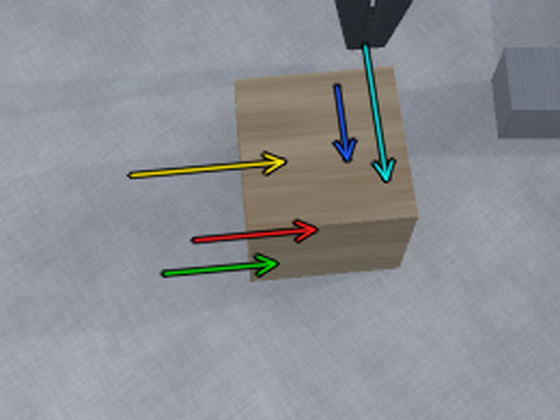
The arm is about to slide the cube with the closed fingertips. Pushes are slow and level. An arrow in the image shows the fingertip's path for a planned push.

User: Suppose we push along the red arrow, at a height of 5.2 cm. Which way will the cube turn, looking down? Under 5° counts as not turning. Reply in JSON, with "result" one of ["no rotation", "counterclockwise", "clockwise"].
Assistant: {"result": "counterclockwise"}
